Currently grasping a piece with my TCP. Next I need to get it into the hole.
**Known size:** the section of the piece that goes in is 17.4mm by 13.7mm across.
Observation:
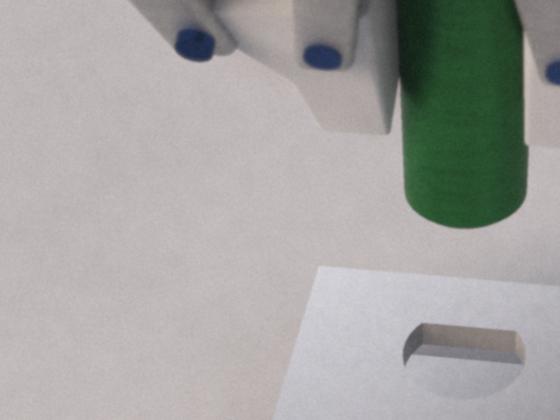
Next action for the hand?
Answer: It's lined up and straight, so push it straight in.
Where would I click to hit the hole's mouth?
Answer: [464, 353]
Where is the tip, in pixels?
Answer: [465, 194]
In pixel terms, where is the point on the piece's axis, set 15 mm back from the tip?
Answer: [465, 107]
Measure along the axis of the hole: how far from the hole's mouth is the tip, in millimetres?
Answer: 33.2 mm
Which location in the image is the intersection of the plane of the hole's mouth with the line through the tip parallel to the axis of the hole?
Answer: [465, 357]
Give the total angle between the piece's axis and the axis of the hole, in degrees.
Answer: 0
